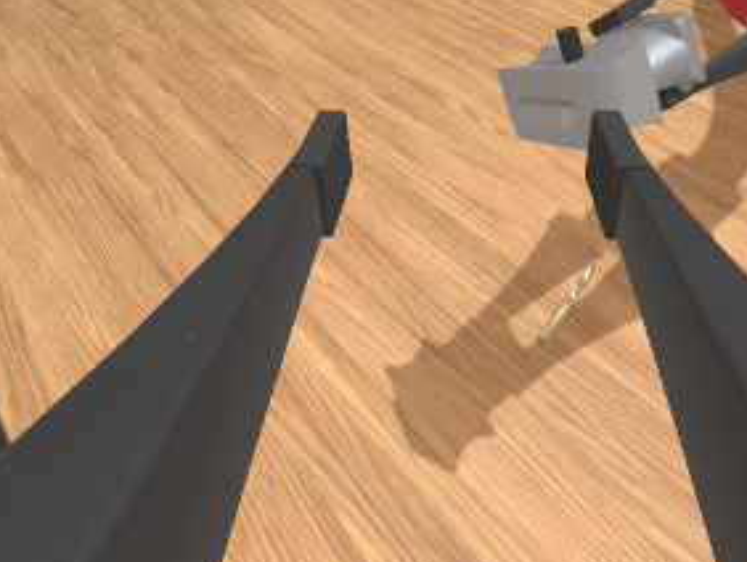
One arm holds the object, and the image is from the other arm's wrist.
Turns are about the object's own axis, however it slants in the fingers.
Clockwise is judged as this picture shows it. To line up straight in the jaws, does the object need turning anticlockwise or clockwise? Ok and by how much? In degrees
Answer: anticlockwise, 19.0°

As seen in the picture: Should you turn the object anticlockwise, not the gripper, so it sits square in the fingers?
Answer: yes

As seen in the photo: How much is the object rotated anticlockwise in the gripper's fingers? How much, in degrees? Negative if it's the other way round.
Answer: -19.0
